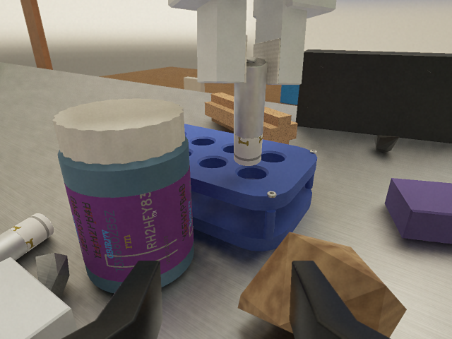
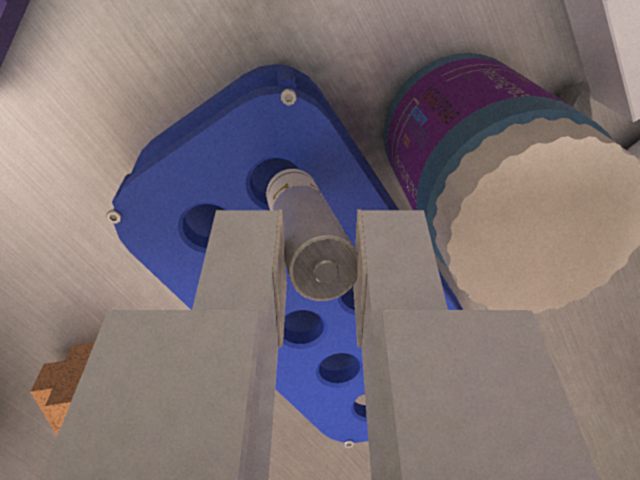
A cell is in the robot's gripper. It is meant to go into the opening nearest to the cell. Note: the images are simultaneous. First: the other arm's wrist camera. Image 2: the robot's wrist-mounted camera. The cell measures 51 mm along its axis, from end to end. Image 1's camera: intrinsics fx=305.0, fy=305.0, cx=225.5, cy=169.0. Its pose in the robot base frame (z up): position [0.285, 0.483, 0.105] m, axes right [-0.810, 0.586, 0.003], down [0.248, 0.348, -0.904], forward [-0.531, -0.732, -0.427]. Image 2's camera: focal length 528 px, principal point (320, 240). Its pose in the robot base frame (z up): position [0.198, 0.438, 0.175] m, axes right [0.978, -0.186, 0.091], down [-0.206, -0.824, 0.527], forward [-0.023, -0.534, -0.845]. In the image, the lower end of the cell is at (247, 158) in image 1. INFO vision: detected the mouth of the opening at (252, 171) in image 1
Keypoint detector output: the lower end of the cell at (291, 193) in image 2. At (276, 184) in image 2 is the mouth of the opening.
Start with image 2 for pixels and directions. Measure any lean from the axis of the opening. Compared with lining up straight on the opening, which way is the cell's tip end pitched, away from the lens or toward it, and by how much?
Away from the lens, 8.9°
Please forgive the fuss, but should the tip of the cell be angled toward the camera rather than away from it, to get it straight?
Yes
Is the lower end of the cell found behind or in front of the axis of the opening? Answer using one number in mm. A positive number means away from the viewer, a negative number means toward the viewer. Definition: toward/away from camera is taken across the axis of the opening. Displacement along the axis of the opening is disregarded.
-1.4
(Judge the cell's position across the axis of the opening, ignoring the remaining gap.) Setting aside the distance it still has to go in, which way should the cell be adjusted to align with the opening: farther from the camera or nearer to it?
Farther
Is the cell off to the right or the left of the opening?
It's off to the right.
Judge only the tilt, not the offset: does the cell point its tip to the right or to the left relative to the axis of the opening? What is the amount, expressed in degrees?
left, 5.5 degrees
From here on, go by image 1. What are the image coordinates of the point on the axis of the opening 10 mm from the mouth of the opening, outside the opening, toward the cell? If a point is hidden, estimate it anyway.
(252, 154)
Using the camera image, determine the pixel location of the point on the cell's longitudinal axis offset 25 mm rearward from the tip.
(248, 114)
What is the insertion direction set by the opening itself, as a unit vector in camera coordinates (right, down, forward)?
[0.00, 0.90, 0.43]
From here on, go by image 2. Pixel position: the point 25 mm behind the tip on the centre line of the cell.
(305, 224)
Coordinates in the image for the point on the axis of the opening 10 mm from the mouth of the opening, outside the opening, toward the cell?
(277, 200)
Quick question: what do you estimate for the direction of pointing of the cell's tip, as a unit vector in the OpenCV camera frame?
[-0.18, -0.38, 0.91]
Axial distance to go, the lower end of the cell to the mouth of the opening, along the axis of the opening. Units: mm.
9.1 mm
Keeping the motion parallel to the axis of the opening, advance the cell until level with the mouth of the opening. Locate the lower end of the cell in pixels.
(290, 179)
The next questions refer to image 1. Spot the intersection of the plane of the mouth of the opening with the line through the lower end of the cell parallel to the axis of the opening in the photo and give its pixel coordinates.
(246, 174)
